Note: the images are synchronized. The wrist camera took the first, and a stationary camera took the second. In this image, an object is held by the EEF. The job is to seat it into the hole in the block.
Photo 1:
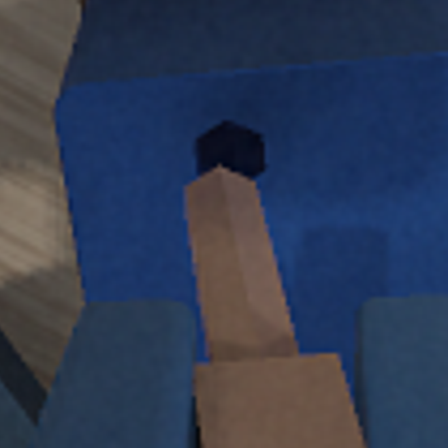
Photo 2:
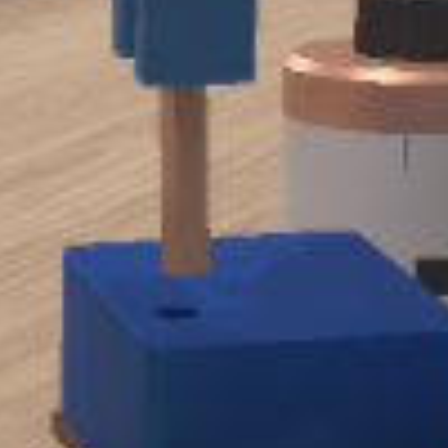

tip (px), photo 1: x=220, y=202
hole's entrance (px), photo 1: x=229, y=155
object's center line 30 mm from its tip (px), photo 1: x=255, y=373
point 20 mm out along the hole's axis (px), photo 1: x=225, y=255
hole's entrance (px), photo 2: x=176, y=312
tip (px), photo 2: x=186, y=271
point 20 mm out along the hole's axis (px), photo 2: x=178, y=194
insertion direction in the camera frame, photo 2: [-0.02, 0.94, 0.34]
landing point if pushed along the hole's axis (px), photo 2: x=185, y=313
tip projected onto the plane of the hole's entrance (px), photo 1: x=222, y=168
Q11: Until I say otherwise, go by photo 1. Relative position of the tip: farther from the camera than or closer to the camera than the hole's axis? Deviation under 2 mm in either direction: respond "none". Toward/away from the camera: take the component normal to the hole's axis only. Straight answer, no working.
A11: none
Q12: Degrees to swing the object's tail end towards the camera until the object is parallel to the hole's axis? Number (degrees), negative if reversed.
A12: -1
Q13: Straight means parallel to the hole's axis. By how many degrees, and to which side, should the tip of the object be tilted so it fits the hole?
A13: 7° to the right
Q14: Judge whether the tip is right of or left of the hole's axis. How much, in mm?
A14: left, 0.7 mm
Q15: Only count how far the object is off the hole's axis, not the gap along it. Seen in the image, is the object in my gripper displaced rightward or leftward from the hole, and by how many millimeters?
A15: Leftward, 0.7 mm
